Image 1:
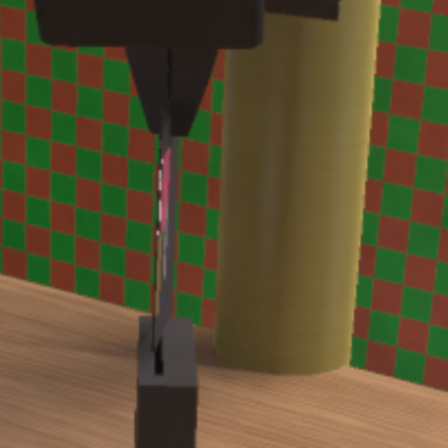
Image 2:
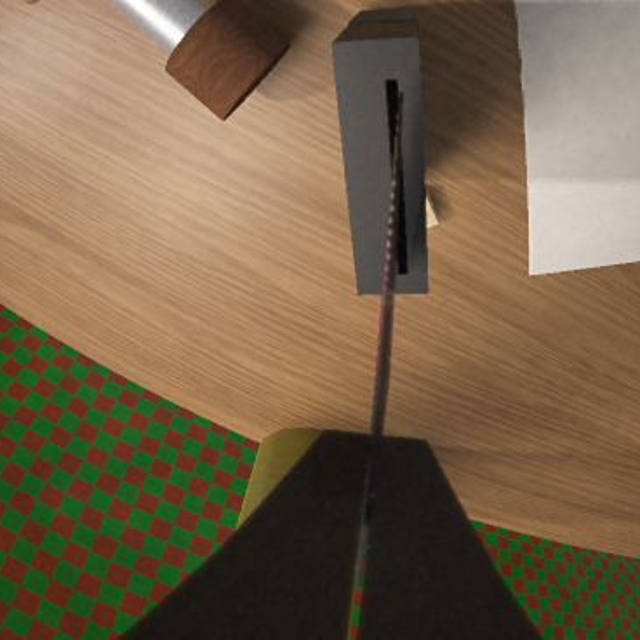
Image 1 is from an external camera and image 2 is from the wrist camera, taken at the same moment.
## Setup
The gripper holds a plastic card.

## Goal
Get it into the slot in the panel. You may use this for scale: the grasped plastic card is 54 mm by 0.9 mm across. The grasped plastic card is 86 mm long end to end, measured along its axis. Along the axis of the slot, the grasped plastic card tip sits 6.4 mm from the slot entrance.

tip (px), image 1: (162, 331)
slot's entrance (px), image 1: (158, 347)
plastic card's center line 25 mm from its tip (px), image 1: (164, 266)
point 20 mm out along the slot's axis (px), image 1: (160, 297)
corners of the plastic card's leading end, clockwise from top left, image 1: (169, 312), (171, 312), (154, 352), (151, 352)
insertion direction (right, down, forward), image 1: [-0.10, 0.90, 0.41]
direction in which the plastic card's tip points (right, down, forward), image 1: [-0.10, 0.92, 0.37]
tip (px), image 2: (392, 195)
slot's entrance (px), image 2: (397, 184)
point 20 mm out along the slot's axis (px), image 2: (395, 219)
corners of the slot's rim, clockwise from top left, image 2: (384, 79), (397, 78), (408, 274), (397, 274)
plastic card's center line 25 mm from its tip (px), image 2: (388, 250)
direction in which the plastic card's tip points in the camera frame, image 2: [0.07, -0.51, 0.86]
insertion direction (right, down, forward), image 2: [0.07, -0.47, 0.88]
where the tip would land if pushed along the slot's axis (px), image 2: (393, 184)
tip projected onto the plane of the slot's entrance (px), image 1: (161, 347)

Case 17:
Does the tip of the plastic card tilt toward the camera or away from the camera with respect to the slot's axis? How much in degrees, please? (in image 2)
toward, 3°

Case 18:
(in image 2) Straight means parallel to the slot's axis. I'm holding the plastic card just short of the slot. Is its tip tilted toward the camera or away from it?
Toward the camera.

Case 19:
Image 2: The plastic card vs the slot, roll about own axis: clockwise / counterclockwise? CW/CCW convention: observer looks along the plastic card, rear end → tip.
clockwise

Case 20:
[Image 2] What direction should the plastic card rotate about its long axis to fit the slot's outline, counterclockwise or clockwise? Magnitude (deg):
counterclockwise, 8°

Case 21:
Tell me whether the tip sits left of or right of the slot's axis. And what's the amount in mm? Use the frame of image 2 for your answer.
left, 1 mm
